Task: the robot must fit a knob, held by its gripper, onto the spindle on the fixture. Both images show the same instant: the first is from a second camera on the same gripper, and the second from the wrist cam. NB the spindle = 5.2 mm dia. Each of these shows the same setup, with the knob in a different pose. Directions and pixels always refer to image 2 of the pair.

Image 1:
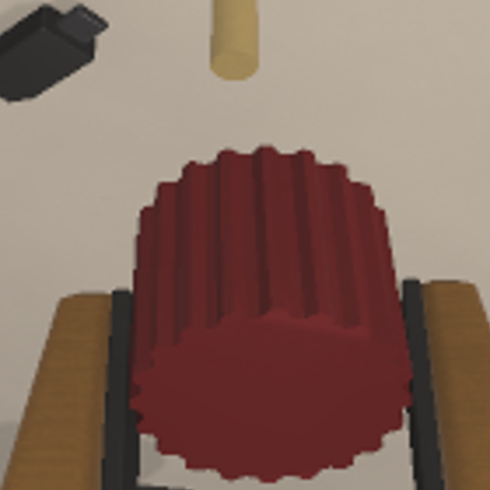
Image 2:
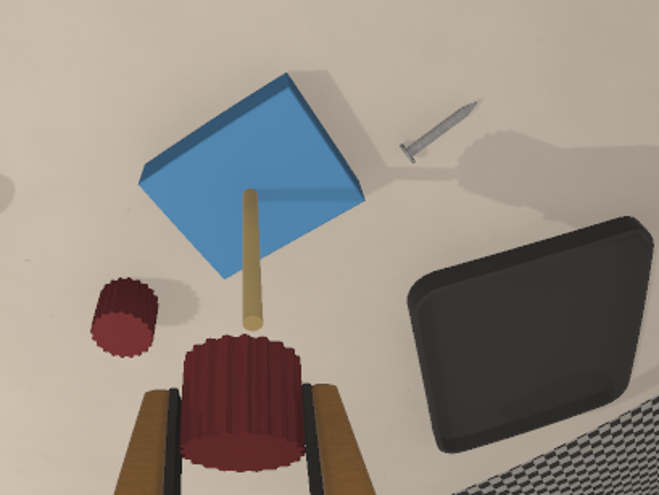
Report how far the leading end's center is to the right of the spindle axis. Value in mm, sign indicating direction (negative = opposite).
-3

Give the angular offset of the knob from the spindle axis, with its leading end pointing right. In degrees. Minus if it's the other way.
1.6

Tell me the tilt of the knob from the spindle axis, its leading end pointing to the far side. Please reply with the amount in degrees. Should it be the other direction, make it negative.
-15.5

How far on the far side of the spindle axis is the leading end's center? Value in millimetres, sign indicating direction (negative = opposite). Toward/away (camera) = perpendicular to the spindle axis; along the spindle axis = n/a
-5

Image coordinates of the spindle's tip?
(252, 323)

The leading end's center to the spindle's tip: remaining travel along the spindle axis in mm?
19 mm

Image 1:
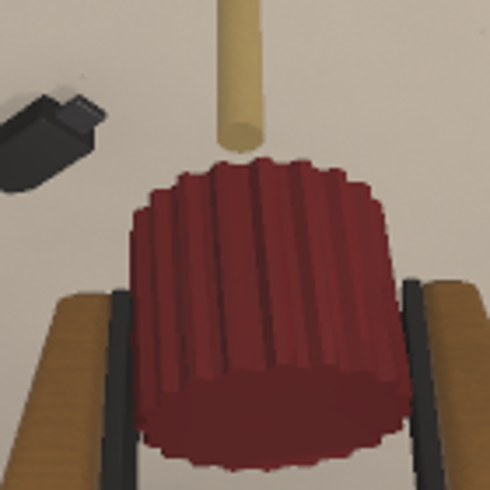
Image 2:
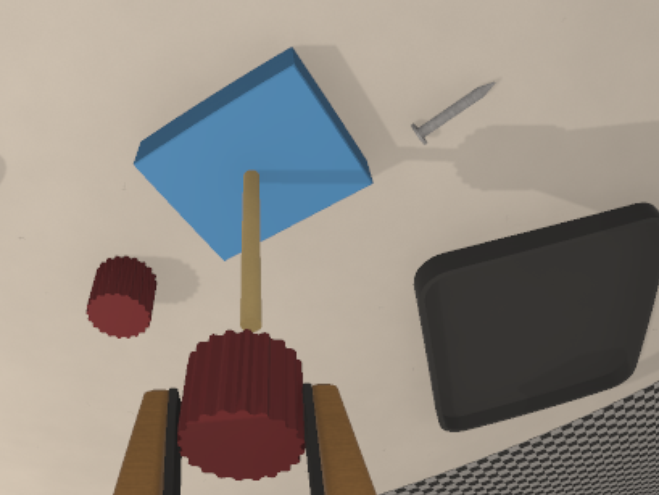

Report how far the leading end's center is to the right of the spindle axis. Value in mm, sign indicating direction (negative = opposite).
-1

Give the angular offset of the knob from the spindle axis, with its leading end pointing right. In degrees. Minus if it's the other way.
2.7

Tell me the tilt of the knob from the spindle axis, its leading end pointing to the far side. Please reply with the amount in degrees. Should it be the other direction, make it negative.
3.7

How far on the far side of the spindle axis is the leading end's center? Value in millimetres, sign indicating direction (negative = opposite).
1

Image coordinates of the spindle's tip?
(251, 325)

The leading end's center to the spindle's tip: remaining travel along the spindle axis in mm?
13 mm

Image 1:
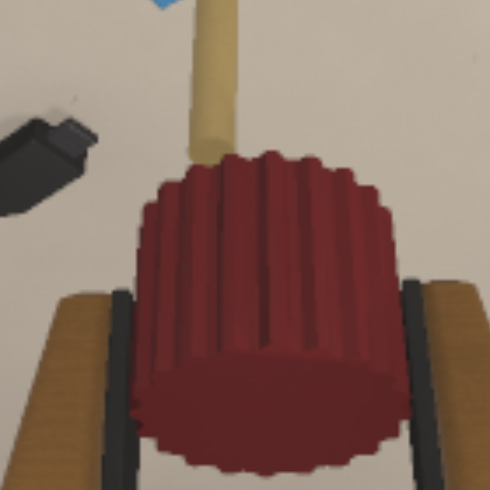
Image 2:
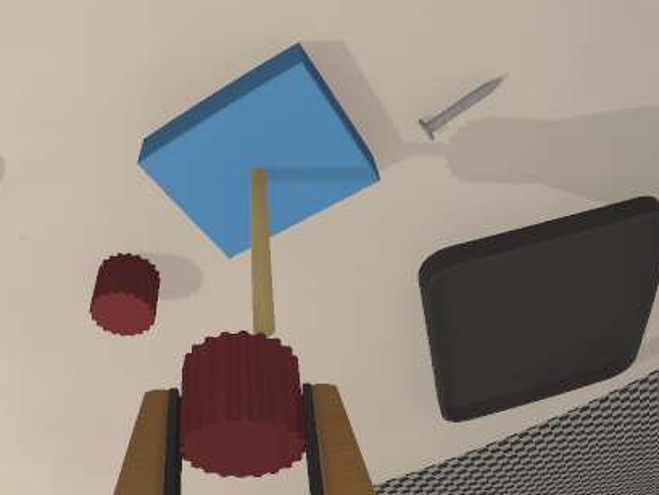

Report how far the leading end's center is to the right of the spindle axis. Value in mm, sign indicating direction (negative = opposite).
-6

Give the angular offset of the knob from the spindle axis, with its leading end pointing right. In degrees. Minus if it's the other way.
0.0

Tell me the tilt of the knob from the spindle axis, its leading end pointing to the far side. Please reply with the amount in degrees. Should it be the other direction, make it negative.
0.0

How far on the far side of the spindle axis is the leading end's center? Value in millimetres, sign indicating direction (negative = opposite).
0

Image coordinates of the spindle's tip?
(264, 330)

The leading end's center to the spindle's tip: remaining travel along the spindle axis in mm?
11 mm
